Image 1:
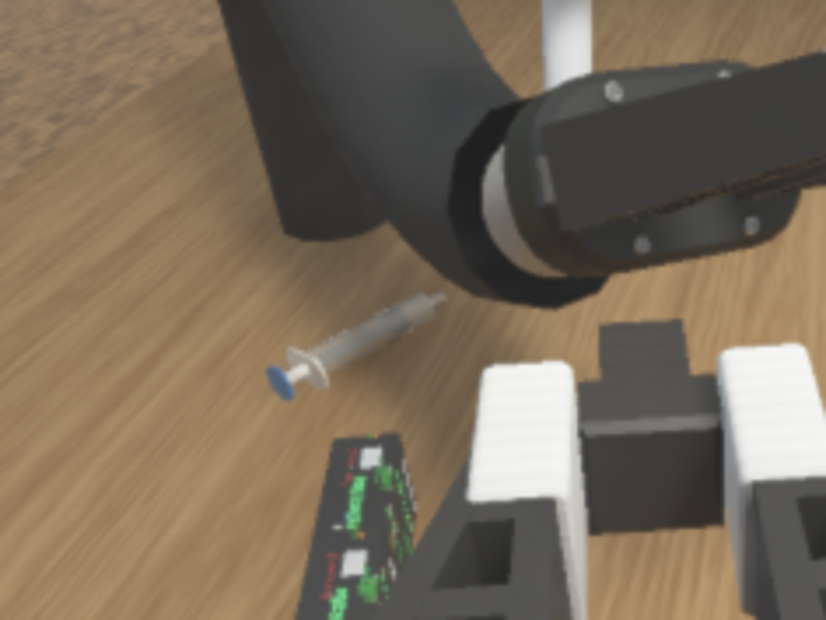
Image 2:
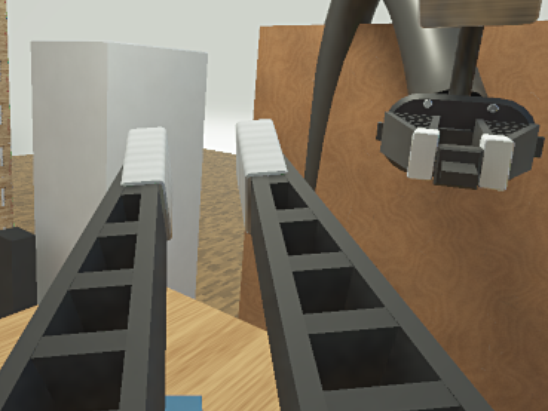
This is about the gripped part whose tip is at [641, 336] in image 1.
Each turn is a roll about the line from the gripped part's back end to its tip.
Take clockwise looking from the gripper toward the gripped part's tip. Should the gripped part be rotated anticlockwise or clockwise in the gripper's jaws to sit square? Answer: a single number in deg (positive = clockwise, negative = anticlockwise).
-1
